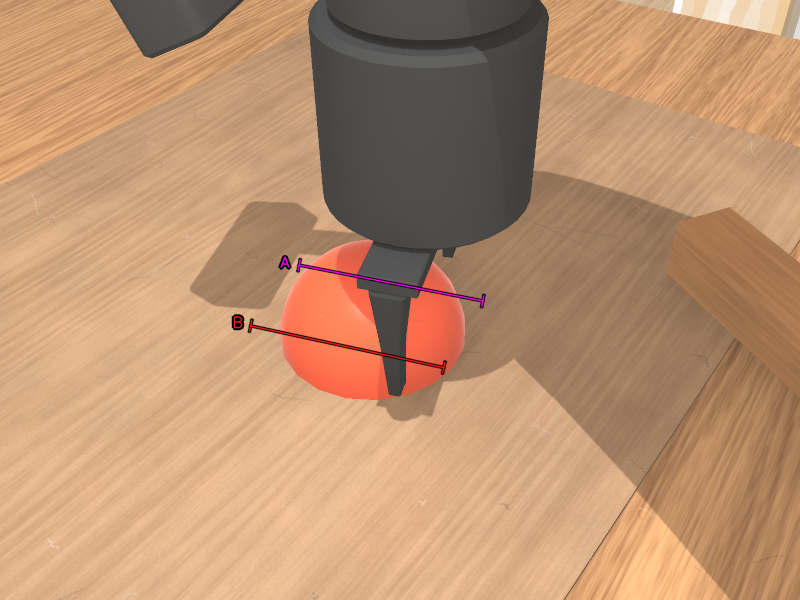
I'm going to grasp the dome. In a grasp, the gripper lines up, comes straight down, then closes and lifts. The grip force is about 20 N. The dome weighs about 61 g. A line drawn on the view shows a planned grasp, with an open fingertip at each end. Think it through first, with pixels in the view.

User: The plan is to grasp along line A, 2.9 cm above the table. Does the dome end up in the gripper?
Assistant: Open fingertips: (299, 265) and (482, 300)
Way in: clear.
The fingers overlap it by 0.8 cm from their tips.
They meet a corner or a slope.
That's too steep for friction to hold.
Answer: No
